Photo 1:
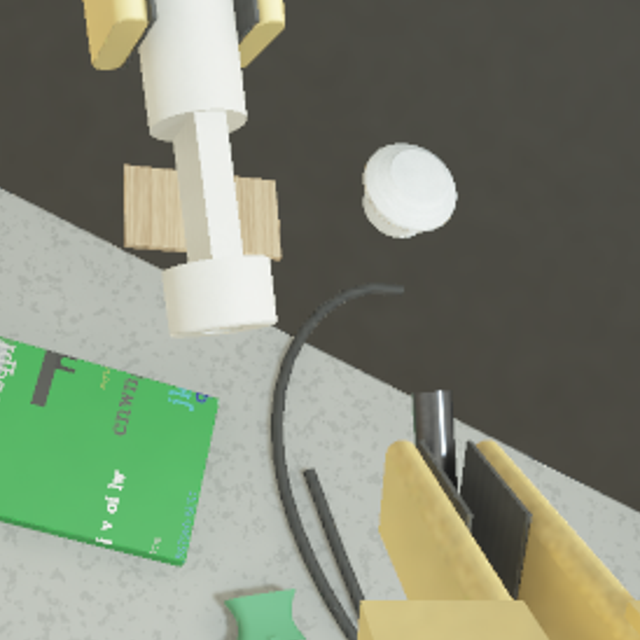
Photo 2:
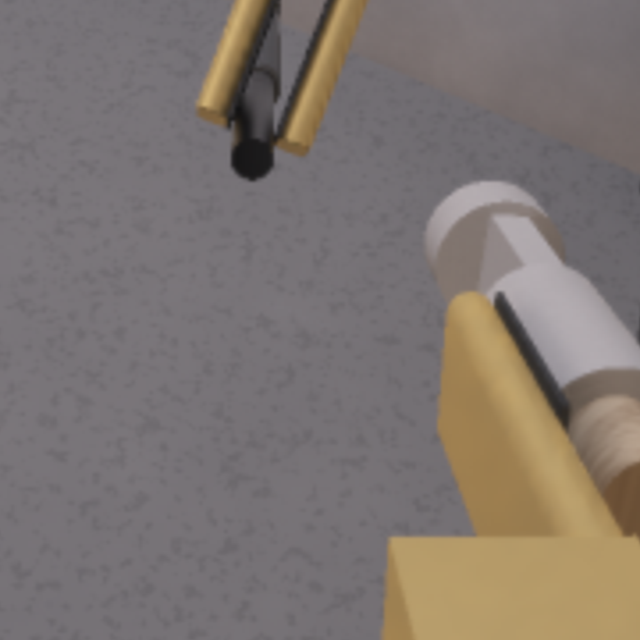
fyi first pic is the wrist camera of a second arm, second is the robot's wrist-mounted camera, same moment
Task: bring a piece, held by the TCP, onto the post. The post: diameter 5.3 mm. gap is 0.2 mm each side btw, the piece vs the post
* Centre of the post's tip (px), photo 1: [431, 392]
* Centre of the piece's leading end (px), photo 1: [223, 330]
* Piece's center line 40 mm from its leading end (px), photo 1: [183, 11]
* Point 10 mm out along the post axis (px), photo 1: [426, 317]
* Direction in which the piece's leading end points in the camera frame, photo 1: [0.13, 0.99, 0.11]
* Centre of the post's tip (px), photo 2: [252, 159]
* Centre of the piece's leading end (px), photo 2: [485, 239]
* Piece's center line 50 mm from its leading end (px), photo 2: [609, 436]
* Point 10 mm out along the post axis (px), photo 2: [251, 183]
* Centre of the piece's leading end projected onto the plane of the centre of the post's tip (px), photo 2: [472, 212]
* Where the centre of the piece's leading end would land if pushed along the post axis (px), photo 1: [229, 409]
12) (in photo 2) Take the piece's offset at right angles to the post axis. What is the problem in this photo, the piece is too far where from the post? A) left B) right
B
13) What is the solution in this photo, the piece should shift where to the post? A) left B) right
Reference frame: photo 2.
A
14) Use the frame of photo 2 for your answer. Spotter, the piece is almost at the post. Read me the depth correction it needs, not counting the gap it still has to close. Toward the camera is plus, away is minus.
+12.8 mm
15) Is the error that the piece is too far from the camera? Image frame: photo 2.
Yes
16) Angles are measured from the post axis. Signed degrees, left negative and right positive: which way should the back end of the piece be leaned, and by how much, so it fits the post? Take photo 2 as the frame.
-3°
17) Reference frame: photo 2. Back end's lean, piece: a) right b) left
a
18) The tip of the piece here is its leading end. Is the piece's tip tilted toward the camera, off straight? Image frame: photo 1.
No.
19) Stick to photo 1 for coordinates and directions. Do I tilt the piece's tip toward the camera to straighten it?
Yes.
